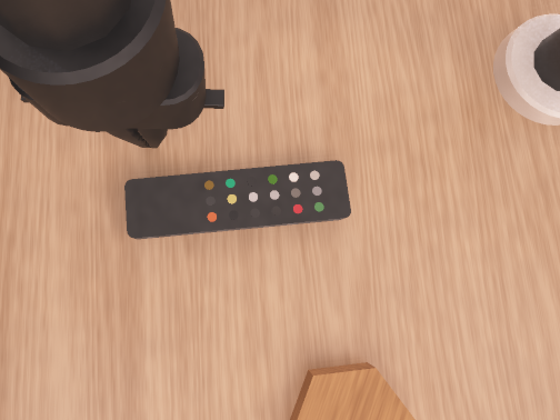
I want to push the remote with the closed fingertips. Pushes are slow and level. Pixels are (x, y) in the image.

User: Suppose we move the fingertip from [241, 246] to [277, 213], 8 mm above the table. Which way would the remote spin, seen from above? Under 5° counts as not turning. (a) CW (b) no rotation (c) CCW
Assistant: c
